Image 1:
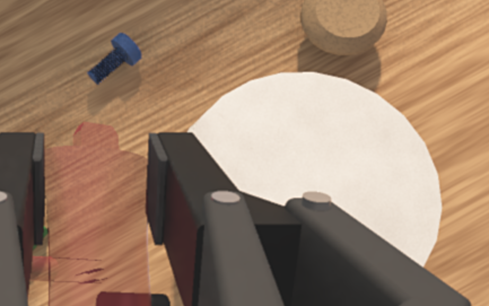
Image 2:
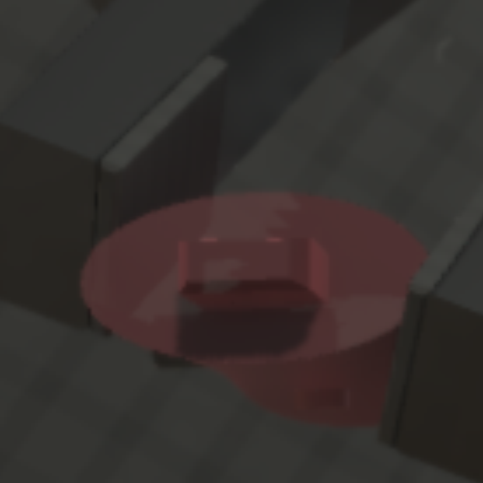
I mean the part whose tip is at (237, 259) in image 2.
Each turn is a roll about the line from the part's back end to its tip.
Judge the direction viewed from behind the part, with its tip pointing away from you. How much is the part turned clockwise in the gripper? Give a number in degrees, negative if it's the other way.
25
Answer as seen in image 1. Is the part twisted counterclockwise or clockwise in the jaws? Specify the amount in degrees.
25° clockwise
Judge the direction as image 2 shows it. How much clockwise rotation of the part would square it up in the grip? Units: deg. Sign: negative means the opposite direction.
25
